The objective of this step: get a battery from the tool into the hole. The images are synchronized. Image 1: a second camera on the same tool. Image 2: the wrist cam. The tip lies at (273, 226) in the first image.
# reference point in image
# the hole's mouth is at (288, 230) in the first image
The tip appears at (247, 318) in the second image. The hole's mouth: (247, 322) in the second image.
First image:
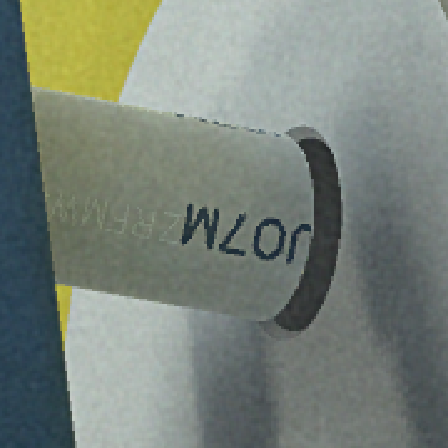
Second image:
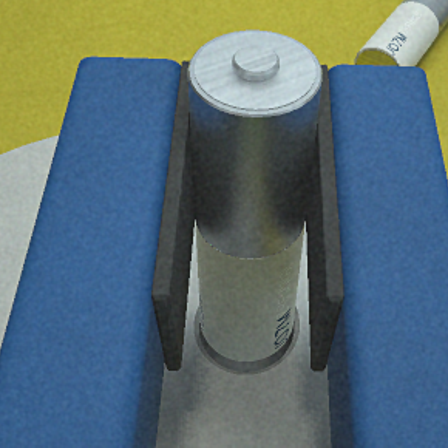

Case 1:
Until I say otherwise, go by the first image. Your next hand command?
It's lined up and straight, so push it straight in.
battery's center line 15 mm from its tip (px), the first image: (85, 191)
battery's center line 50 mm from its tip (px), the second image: (255, 67)
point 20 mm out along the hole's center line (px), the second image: (249, 246)
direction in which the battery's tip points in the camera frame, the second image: [-0.07, 0.76, 0.65]
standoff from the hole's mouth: 1 mm
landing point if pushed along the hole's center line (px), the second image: (247, 322)
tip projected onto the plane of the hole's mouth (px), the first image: (288, 229)
